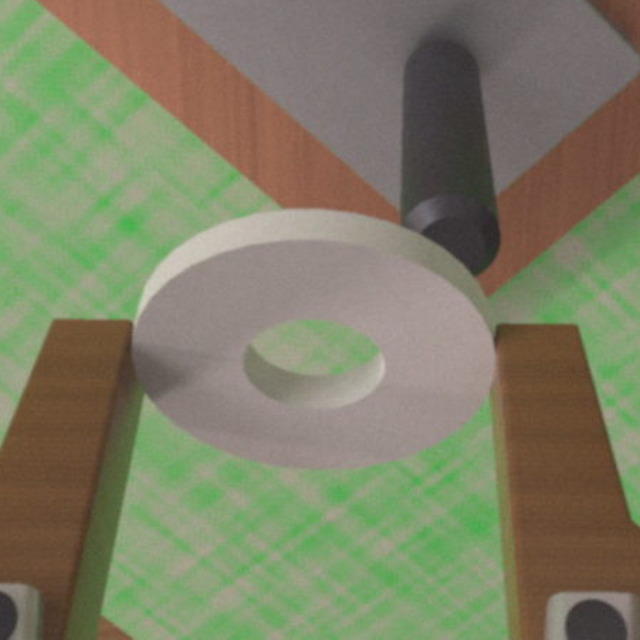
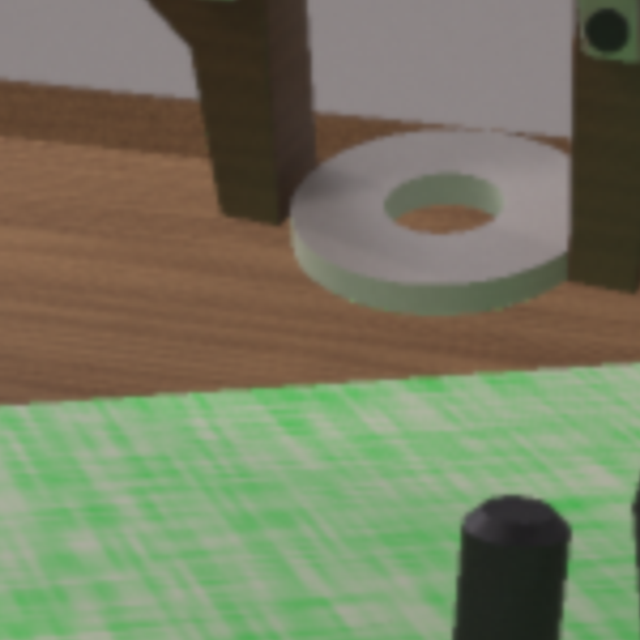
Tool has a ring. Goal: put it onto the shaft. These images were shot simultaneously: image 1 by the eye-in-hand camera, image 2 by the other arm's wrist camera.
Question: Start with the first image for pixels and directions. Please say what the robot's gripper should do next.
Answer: Swing the ring's back end 15.7 degrees closer to the camera, pivoting on its leading end. Shift the ring 14.4 mm right and 6.6 mm farther from the camera. Then slide it straight on.
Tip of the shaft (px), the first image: [450, 248]
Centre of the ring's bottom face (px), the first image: [315, 332]
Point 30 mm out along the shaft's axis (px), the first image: [459, 405]
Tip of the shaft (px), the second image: [518, 509]
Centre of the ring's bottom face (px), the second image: [444, 234]
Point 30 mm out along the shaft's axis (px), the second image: [542, 252]
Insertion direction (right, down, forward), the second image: [-0.04, 0.89, 0.44]
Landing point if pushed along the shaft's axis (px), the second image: [427, 466]
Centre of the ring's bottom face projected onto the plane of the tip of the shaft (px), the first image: [333, 195]
